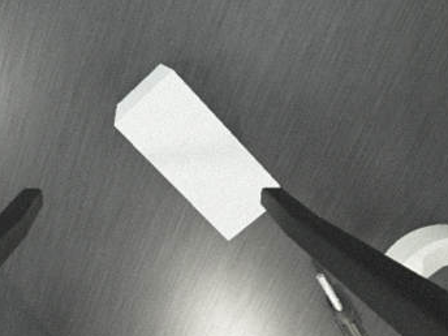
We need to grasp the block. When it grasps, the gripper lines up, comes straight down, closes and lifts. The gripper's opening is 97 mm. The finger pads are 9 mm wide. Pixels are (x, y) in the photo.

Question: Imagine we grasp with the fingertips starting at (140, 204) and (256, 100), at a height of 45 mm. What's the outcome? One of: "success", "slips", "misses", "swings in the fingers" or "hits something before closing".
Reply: success
